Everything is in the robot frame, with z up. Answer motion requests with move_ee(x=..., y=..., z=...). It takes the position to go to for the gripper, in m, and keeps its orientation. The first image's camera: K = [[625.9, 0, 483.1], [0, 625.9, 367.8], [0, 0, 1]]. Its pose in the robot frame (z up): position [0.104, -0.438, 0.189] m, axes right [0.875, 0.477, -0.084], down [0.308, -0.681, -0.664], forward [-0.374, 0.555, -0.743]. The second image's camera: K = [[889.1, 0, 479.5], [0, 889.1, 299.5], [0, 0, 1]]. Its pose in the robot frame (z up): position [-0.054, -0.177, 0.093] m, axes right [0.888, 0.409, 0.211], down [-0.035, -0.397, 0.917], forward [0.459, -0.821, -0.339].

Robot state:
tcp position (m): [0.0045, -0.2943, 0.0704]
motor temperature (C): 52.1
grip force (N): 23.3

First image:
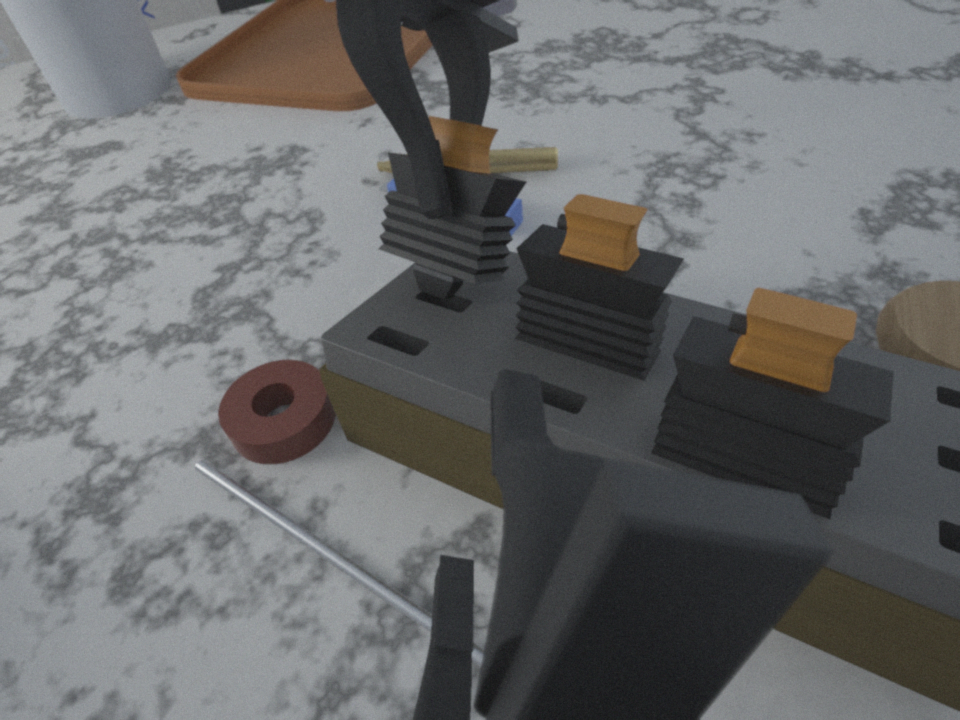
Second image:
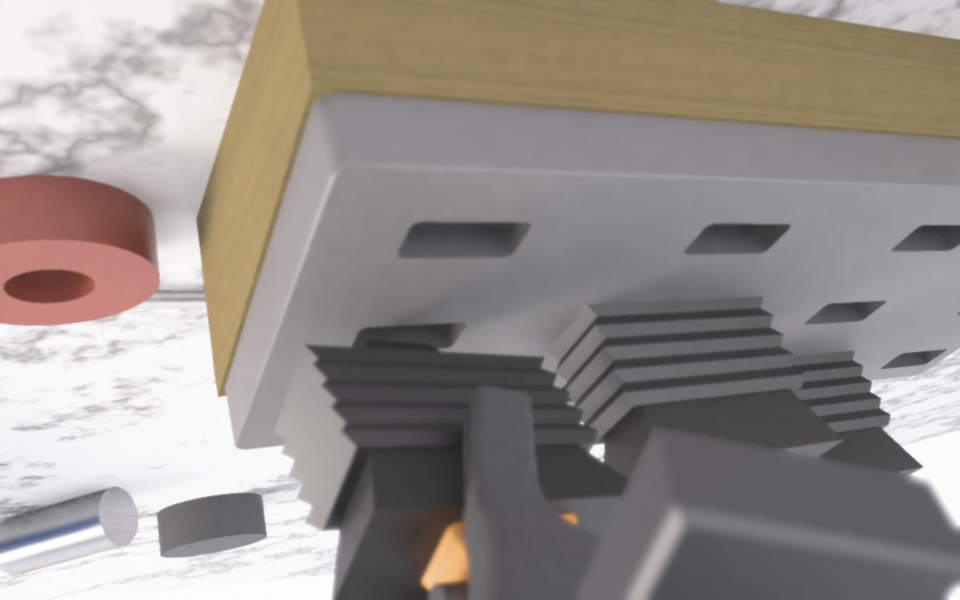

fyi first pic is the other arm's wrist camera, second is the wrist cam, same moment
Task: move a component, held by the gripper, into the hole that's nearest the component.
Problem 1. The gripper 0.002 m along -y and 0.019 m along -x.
move_ee(x=-0.0145, y=-0.2963, z=0.0704)
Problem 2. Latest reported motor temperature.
52.1 C
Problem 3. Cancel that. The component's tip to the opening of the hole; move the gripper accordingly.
move_ee(x=0.0072, y=-0.2938, z=0.0683)
